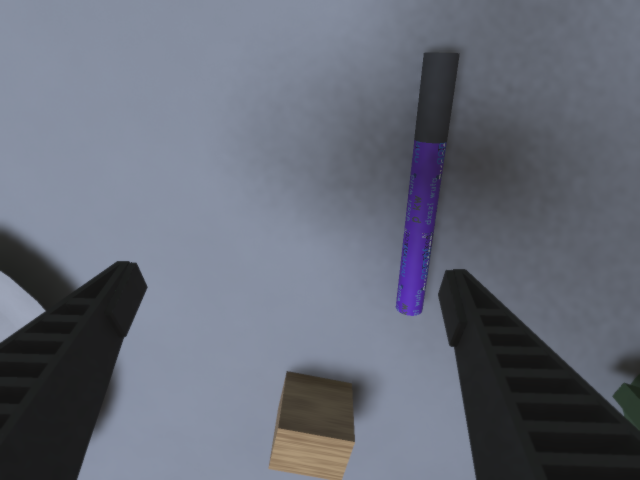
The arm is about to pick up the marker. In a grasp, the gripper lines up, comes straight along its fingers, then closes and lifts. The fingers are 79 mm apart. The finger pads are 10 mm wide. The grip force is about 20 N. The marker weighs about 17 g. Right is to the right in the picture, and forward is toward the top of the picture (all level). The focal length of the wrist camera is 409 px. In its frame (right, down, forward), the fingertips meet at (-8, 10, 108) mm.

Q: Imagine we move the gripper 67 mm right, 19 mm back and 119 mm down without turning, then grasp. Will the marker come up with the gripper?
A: Yes.
